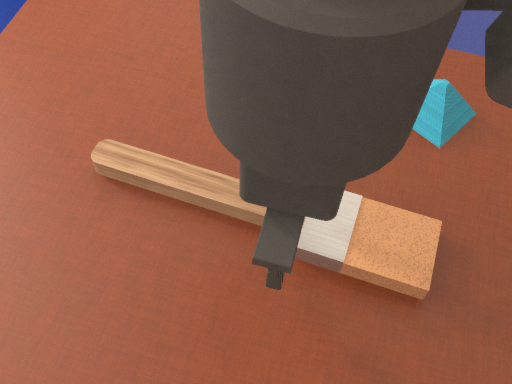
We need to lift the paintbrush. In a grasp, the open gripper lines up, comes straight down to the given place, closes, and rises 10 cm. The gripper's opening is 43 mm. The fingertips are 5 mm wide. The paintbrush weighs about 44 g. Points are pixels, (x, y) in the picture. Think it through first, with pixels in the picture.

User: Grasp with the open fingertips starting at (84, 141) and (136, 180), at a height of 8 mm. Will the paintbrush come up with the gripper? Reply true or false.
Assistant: Way in: a finger hits the paintbrush at (141, 174).
Answer: false
